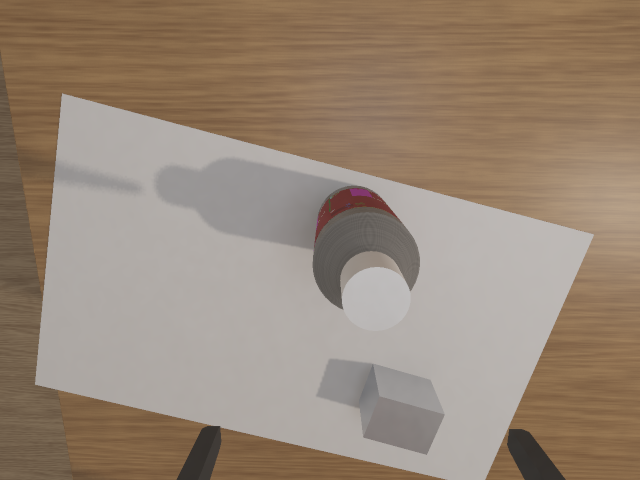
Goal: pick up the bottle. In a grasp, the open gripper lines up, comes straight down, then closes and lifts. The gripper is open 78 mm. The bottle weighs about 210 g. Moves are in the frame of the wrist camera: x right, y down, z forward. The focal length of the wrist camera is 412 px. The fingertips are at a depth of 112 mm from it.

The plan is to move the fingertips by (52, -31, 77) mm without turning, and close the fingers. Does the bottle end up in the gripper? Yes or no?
No

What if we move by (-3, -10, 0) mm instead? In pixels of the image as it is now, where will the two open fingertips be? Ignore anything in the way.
(209, 398) and (496, 400)

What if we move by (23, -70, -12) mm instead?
(304, 171) and (627, 170)
